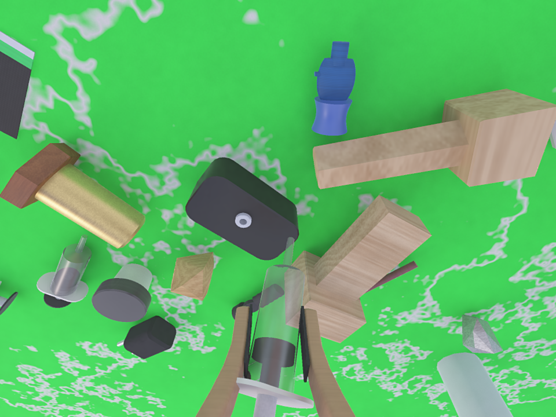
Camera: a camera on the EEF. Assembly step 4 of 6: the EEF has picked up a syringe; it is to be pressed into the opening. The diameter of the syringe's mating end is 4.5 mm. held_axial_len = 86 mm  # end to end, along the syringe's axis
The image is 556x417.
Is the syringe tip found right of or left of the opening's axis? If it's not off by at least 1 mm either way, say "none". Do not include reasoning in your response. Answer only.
Right

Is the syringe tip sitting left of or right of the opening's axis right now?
Right

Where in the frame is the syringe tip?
[291, 239]

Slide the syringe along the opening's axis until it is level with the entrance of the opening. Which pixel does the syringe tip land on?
[289, 209]

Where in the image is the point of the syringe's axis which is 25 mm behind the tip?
[284, 281]

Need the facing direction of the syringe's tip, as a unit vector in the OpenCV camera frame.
[0.16, -0.74, 0.66]

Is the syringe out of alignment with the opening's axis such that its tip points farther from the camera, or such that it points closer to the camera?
Closer

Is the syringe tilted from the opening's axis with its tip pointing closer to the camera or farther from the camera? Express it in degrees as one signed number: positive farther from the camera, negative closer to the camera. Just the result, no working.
-14

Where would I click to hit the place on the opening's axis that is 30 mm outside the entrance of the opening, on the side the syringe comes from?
[237, 255]

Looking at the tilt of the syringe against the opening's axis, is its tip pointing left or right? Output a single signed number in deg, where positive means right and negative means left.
8

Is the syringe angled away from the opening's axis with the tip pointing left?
No

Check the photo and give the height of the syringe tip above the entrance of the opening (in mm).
28

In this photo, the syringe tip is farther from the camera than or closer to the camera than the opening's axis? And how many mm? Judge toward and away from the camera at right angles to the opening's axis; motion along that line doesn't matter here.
12 mm closer

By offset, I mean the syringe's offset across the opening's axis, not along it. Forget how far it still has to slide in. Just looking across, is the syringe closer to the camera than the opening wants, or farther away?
closer
